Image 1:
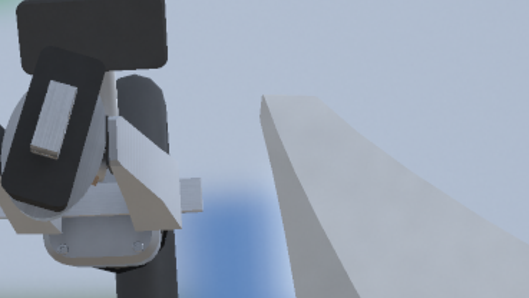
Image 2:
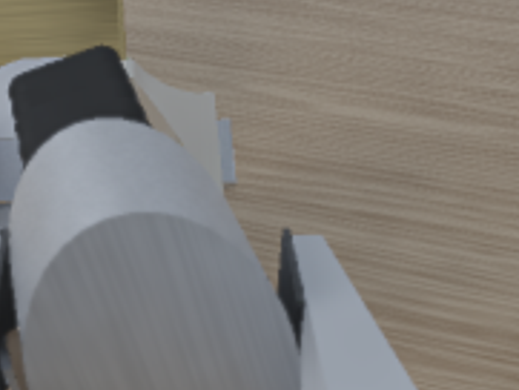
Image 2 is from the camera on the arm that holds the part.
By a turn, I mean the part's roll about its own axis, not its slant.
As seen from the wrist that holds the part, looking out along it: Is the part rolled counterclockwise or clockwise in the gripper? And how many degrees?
Counterclockwise, 17°
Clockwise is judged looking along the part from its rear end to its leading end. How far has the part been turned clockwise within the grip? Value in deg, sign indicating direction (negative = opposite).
-17
